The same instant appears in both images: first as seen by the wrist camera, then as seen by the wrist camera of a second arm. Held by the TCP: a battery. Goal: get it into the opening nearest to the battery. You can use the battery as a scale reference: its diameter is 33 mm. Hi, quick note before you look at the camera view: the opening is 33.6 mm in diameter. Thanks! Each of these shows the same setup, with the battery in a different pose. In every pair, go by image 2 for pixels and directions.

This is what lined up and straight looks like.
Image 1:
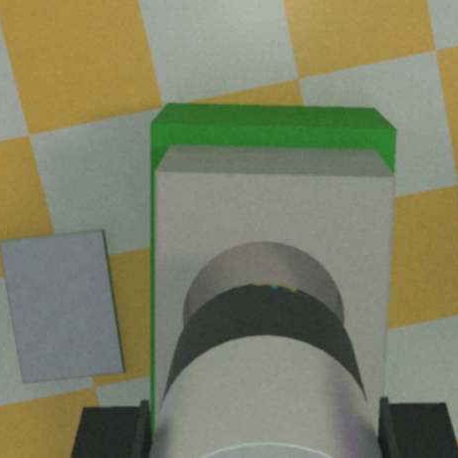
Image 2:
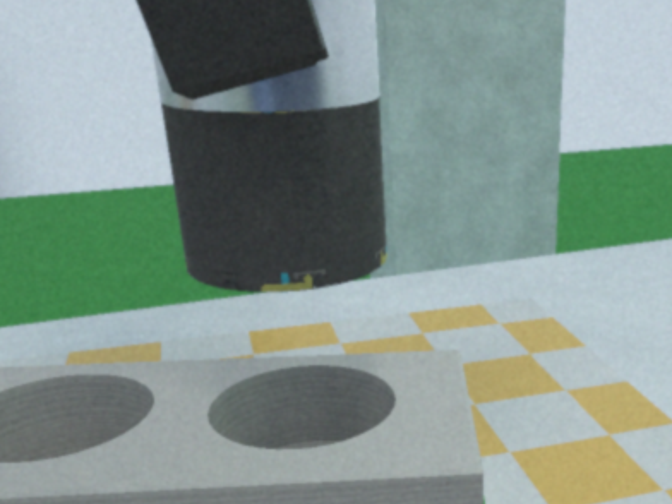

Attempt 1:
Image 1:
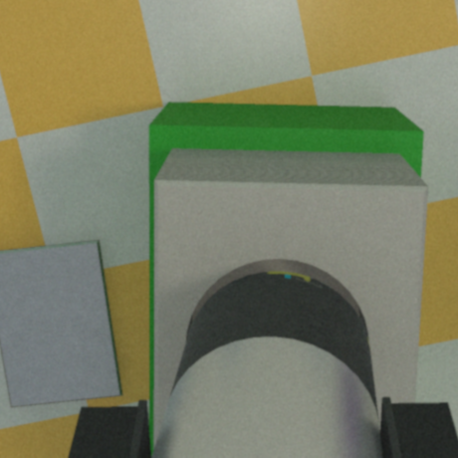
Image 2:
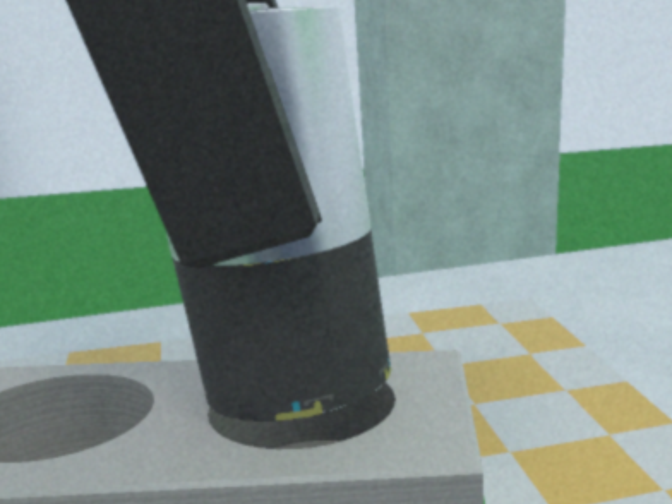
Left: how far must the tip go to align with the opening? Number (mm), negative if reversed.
-0.1
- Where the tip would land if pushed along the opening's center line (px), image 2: (302, 403)

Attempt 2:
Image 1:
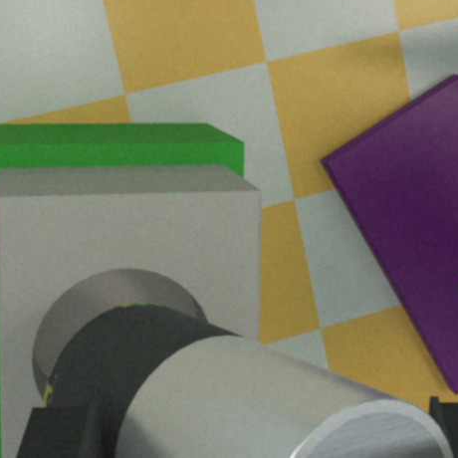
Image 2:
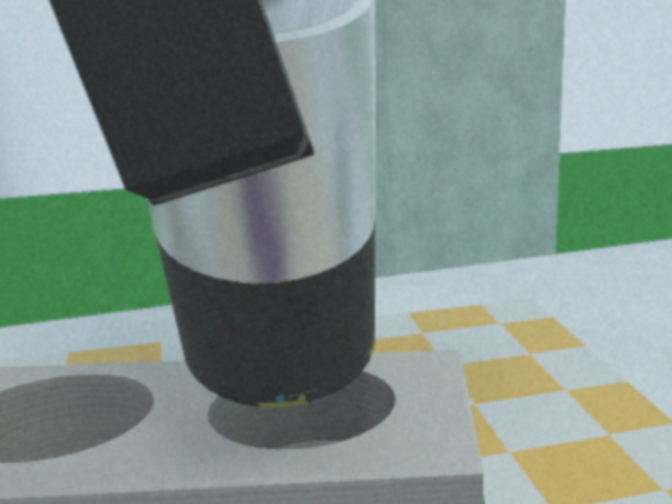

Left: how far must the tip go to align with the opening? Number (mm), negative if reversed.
-2.7
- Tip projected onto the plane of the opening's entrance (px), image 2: (288, 403)

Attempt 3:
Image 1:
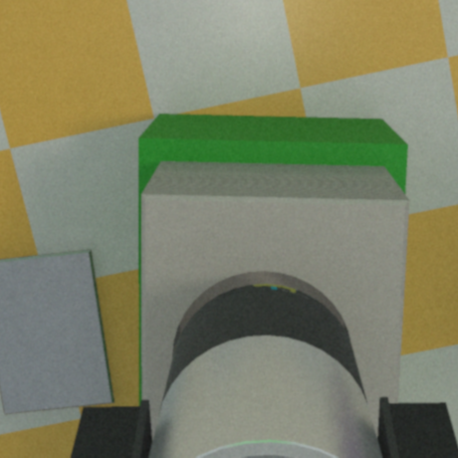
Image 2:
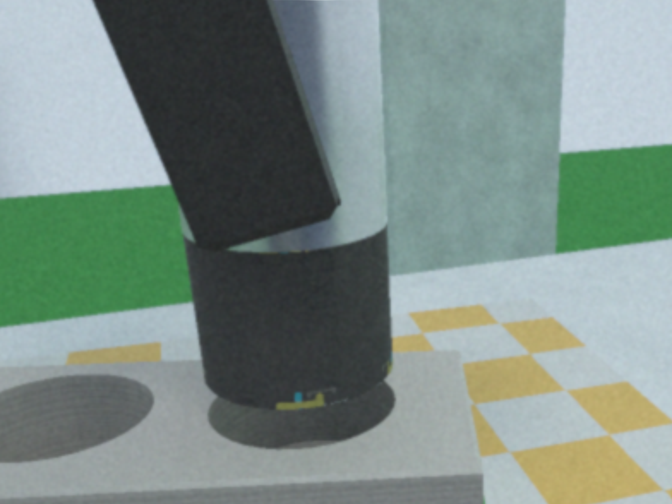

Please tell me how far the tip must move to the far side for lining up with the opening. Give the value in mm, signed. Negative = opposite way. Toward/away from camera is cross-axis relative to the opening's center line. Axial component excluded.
0.3

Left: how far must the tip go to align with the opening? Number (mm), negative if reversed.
0.1
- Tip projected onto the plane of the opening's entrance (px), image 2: (304, 403)

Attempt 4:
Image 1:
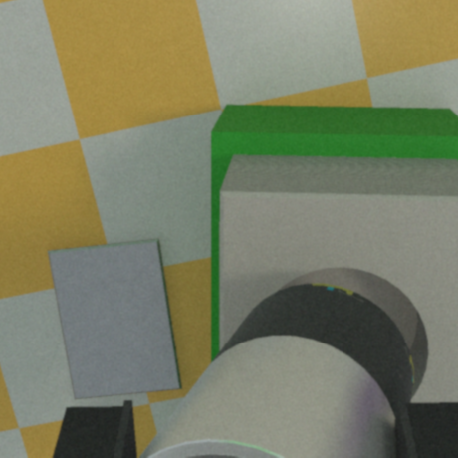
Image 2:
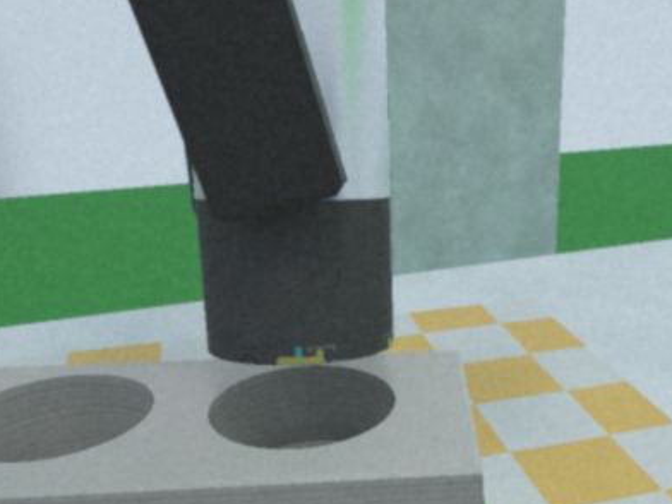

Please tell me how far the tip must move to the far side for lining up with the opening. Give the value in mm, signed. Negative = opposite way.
-3.5

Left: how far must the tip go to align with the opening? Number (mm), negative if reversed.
0.9
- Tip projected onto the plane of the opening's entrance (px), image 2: (307, 394)
